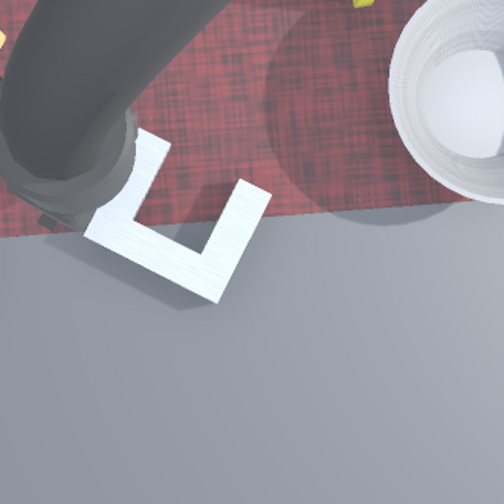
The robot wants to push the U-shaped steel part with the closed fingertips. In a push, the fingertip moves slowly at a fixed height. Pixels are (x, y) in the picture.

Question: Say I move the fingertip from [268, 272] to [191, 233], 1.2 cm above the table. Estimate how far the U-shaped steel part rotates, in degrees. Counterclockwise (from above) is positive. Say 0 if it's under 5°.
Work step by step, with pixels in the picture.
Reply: In the picture, it goes mostly left.
The center of mass is at [173, 225].
The push's line passes through the center of mass.
Pushing left, through the center of mass, slides it with almost no turn.
Answer: 0
